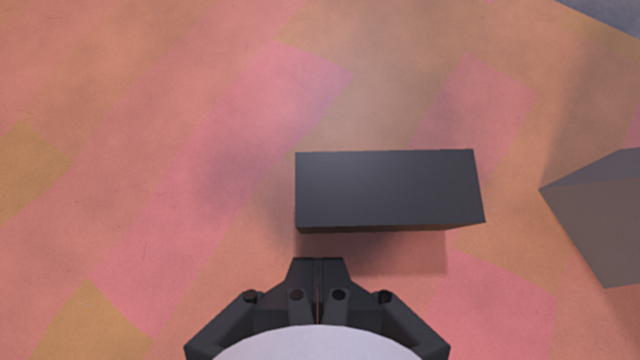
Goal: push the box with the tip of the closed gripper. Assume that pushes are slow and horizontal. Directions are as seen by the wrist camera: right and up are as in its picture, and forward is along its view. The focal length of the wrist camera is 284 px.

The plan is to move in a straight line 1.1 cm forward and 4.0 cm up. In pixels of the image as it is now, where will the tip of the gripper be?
(317, 172)

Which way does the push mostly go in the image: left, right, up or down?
up

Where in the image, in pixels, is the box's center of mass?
(378, 195)

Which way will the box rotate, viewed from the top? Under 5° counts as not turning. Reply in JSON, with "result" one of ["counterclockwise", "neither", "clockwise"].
{"result": "clockwise"}
